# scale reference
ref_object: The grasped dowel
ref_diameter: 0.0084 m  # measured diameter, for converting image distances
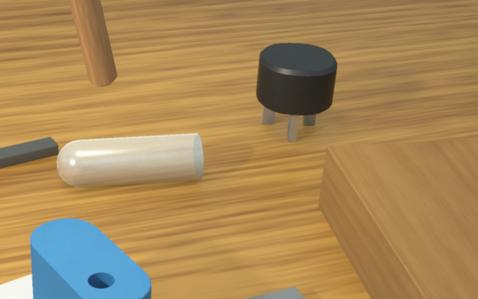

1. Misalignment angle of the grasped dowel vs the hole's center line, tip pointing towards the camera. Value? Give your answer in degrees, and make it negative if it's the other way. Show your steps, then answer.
If it were straight, the grasped dowel would be seen about 65° from end-on
It's seen about 54° from end-on
Its top leans 65 - 54 = 11° nearer to the camera, so its tip points further from the camera
Answer: -11
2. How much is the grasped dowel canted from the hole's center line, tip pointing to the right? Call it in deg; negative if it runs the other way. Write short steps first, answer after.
Tip at (103, 80)
20 mm back along its center line: (89, 22)
If it were straight, that would be at (103, 15)
The difference has a component of 13.9 px to the left
At about 3.59 px/mm, that's 13.9 / 3.59 = 3.9 mm
Its top leans asin(3.9 / 20) = 11° that way, so its tip points to the right
Answer: 11
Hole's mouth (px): (101, 280)
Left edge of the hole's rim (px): (87, 280)
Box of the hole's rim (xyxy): [87, 272, 114, 288]
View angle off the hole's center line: 53°
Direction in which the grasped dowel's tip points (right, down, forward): [0.12, 0.70, 0.70]
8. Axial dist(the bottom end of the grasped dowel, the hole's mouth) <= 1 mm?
No
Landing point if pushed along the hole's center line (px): (103, 280)
